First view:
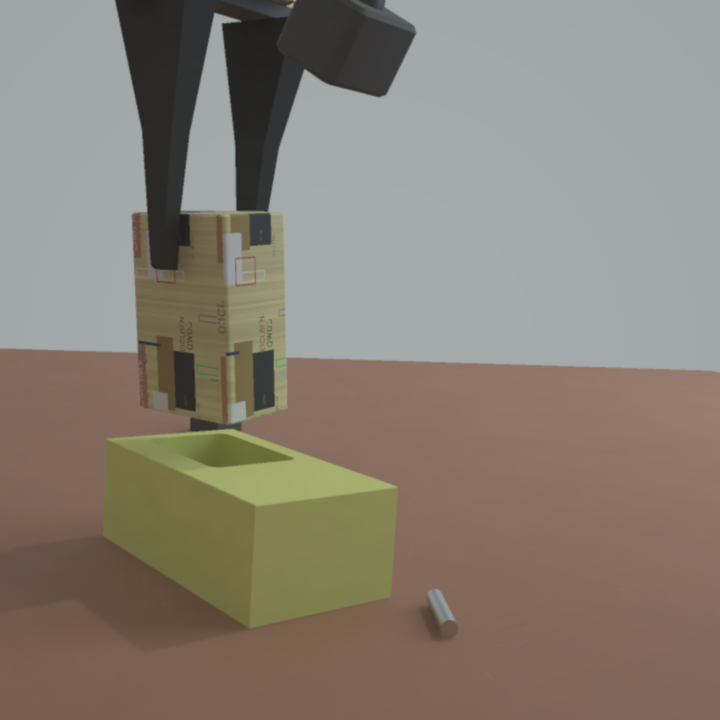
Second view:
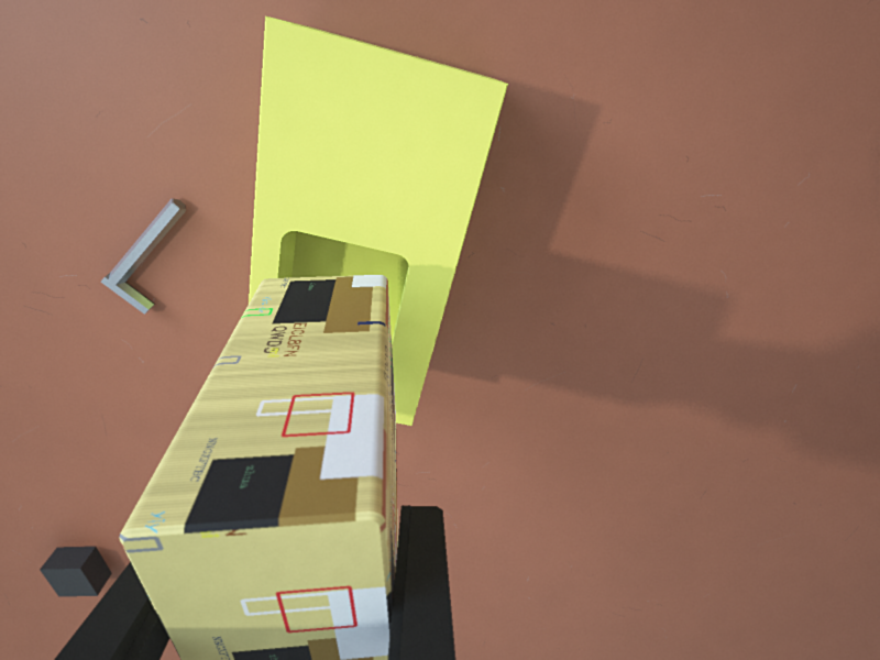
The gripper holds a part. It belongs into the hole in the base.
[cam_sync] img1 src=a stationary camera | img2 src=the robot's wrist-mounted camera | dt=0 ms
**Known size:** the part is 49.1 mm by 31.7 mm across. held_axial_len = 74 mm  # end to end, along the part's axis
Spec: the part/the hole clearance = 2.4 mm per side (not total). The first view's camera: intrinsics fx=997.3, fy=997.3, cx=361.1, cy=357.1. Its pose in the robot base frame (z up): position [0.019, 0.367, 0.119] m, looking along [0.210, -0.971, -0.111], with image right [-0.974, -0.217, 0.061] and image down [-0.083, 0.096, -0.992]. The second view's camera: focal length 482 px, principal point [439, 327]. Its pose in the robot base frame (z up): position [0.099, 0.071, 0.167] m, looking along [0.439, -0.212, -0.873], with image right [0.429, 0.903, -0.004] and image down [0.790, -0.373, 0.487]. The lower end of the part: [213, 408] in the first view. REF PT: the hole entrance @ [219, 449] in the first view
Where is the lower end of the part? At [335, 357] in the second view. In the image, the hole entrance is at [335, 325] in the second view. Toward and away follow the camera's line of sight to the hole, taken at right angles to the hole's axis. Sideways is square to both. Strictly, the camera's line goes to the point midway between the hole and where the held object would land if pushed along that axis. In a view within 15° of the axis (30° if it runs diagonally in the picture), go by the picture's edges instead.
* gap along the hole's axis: 15.9 mm
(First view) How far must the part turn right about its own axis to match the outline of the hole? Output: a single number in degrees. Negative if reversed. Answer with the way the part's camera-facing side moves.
-14
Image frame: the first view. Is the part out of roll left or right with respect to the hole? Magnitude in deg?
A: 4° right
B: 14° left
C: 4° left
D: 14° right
D
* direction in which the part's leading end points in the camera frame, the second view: [-0.09, -0.50, 0.86]
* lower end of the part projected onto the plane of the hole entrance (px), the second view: [345, 329]
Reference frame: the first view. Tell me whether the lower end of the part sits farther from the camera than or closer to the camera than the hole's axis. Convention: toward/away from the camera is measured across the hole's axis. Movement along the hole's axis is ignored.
closer
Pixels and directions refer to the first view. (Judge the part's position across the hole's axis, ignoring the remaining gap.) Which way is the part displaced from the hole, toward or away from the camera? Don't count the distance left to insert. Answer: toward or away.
toward
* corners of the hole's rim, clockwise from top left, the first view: [144, 439], [224, 432], [298, 459], [213, 468]
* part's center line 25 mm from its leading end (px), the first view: [211, 343]
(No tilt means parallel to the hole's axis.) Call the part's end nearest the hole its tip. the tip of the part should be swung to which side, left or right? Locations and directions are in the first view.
left
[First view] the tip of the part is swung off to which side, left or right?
right
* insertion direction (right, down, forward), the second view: [0.00, -0.49, 0.87]
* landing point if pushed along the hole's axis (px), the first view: [211, 449]
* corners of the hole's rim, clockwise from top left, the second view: [282, 227], [412, 257], [378, 405], [268, 383]
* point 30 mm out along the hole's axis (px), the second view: [311, 383]
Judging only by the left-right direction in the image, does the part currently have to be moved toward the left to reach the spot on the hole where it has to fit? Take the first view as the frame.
No
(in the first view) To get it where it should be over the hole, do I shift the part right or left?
right
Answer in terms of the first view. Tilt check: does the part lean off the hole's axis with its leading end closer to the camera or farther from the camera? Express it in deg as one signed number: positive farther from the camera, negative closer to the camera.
+3
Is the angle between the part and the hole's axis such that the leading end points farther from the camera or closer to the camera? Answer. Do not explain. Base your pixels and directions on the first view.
farther
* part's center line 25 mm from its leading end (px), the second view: [324, 416]
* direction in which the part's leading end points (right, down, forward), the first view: [0.01, 0.98, 0.17]
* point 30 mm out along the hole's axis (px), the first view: [222, 371]
